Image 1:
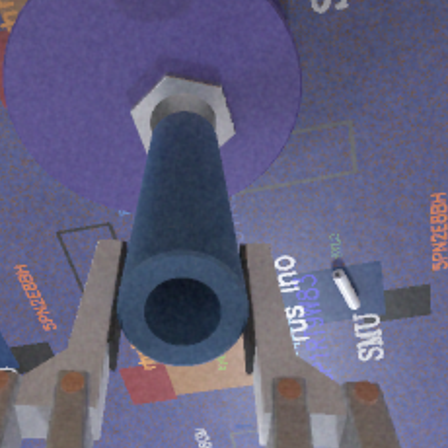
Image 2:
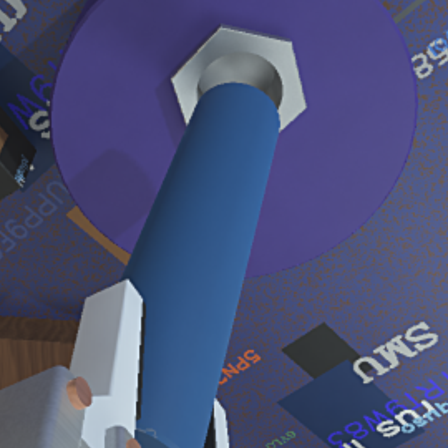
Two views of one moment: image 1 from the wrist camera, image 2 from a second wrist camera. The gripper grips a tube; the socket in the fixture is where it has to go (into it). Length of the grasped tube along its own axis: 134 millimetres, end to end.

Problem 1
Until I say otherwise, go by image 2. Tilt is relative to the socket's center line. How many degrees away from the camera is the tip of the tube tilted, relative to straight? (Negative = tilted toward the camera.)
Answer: -4°

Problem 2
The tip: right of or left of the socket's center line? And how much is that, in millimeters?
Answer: Left, 3 mm

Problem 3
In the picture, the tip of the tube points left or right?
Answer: right

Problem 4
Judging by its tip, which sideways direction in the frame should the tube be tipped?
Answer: Left
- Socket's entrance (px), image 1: (183, 123)
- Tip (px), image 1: (184, 144)
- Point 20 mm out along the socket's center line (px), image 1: (182, 144)
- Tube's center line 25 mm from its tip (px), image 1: (184, 161)
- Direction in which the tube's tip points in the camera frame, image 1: [0.02, -0.27, 0.96]
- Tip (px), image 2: (236, 121)
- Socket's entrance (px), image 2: (239, 93)
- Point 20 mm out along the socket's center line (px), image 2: (243, 115)
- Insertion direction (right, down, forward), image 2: [0.04, -0.53, 0.85]
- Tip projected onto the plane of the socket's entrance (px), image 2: (232, 95)
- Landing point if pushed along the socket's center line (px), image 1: (184, 118)

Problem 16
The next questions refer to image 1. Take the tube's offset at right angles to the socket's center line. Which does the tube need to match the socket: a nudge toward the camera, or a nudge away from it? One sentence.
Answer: It needs a nudge away from the camera.

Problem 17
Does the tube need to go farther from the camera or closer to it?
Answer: Farther from the camera, by 3 mm.
